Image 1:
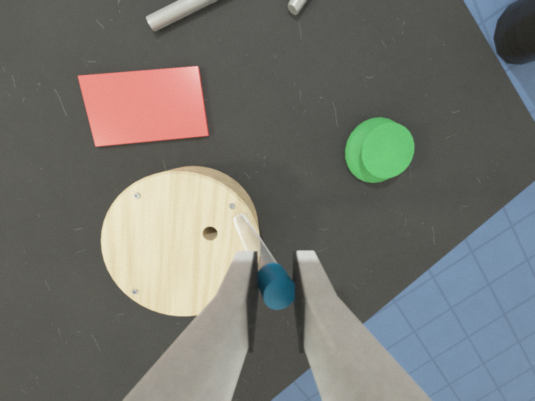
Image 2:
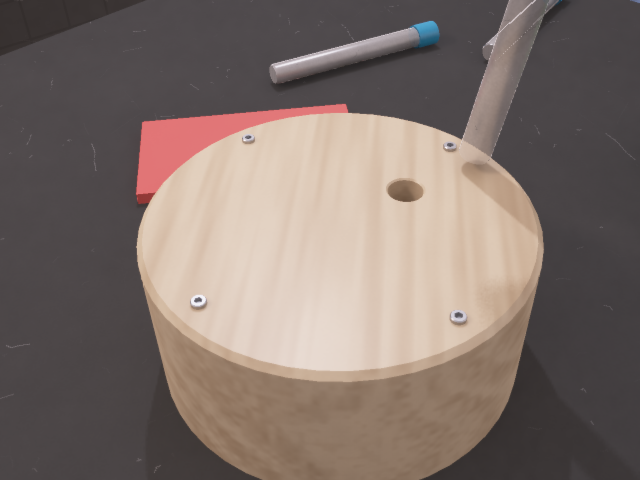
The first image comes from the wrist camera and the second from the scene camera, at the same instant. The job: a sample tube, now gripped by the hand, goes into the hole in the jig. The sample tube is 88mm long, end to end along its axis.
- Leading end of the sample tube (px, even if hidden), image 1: (240, 219)
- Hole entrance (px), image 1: (210, 233)
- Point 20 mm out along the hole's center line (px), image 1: (204, 245)
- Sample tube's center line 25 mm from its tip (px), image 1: (246, 231)
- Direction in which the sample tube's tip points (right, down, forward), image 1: [-0.26, -0.20, 0.95]
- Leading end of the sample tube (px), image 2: (473, 156)
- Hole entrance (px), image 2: (405, 189)
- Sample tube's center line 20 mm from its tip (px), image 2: (495, 95)
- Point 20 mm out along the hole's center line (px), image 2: (409, 129)
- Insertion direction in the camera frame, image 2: [0.02, 0.75, 0.66]
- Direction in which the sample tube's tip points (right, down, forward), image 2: [-0.16, 0.75, 0.64]
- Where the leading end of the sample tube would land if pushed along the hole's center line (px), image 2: (472, 164)
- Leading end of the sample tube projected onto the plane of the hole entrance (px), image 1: (240, 218)
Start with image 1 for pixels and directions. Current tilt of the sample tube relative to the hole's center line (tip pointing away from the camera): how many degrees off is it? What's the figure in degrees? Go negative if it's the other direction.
3.9
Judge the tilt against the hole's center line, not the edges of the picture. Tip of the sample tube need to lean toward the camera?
Yes
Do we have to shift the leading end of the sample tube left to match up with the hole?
Yes
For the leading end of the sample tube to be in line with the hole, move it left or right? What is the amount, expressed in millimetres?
Left, 16.5 mm
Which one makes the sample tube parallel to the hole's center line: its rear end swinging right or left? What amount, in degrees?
Left, 9.8°
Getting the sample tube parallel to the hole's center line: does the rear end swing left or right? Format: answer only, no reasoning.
Left
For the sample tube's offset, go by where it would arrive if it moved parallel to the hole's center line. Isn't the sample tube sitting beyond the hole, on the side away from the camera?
No
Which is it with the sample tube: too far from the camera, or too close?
Too close to the camera, 16.6 mm.
